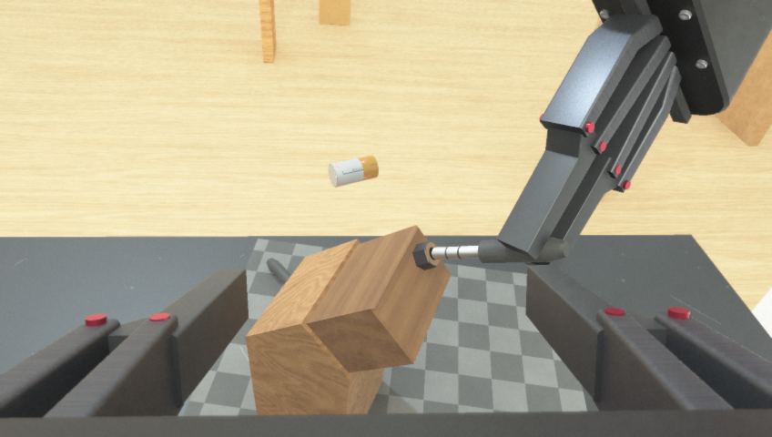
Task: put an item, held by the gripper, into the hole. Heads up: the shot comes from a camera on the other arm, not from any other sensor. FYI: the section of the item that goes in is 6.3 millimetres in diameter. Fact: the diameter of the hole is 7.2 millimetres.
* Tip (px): (434, 253)
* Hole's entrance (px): (432, 253)
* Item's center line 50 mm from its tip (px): (520, 250)
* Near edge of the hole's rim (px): (429, 254)
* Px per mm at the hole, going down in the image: 1.9
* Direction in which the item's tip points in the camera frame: [-0.76, 0.07, 0.65]
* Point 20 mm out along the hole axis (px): (464, 244)
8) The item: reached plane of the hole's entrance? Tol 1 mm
Yes
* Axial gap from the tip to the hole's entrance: 1 mm
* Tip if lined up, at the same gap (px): (433, 253)
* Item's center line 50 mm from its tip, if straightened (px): (518, 228)
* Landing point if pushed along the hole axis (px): (433, 253)
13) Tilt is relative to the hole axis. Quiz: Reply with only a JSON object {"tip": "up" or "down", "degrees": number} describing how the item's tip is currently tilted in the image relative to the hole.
{"tip": "up", "degrees": 12}
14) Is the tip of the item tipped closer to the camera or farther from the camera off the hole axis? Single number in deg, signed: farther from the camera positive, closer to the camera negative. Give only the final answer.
3
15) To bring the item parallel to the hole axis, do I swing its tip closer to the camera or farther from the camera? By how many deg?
Closer, 3°
